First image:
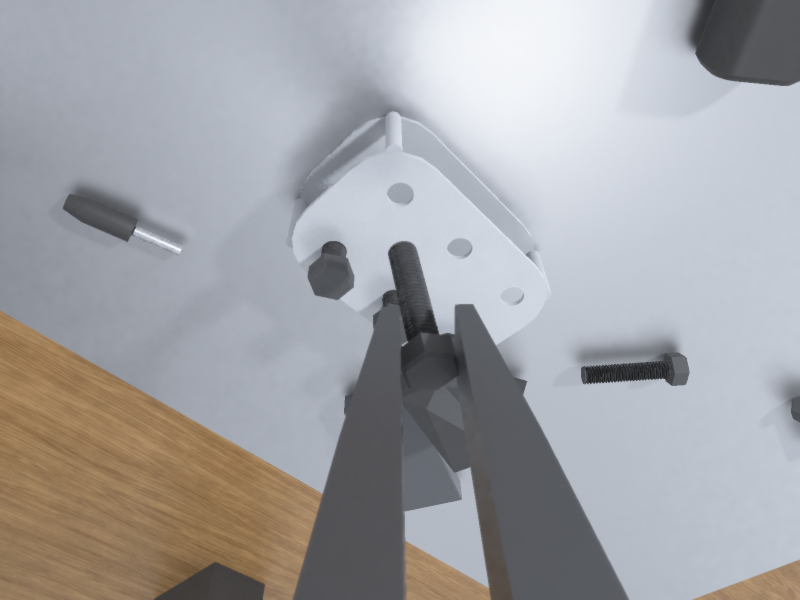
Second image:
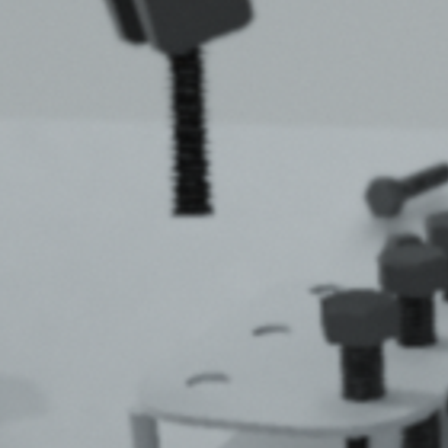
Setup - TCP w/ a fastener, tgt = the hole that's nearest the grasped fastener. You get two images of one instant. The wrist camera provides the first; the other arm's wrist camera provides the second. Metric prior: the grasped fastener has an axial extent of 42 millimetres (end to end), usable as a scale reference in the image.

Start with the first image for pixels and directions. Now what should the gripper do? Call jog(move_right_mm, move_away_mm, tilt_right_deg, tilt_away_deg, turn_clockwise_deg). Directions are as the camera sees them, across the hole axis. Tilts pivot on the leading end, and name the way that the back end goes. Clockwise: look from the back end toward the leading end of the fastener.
jog(0.0, 0.0, -8, -6, 0)
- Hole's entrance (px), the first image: [400, 194]
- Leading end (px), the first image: [402, 251]
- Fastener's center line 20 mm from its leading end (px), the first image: [415, 303]
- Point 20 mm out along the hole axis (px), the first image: [401, 230]
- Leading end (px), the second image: [192, 215]
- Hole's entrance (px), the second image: [208, 380]
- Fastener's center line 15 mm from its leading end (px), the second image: [189, 127]
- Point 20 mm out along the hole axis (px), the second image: [198, 272]
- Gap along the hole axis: 30 mm
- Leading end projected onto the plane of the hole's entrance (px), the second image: [208, 380]
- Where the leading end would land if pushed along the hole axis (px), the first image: [400, 194]

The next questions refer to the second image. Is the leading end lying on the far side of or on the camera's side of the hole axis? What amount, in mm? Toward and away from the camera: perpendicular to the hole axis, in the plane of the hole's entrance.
0 mm
